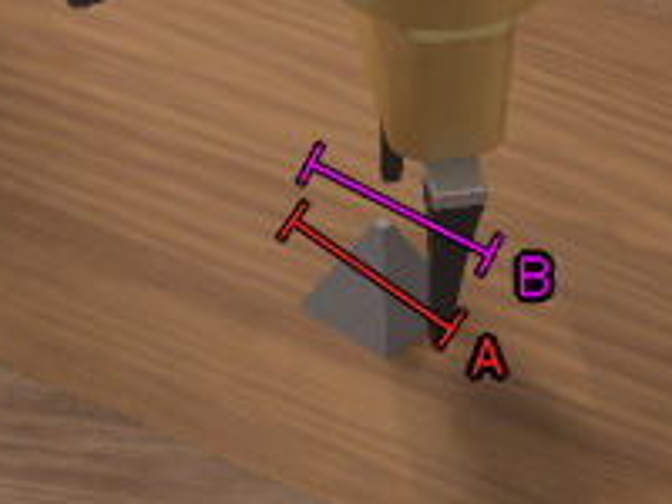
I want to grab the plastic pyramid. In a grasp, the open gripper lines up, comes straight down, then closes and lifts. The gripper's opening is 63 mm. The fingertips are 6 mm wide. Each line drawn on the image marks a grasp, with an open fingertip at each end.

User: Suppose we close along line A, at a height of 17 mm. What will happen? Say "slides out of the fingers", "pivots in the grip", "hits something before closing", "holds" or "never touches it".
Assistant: holds
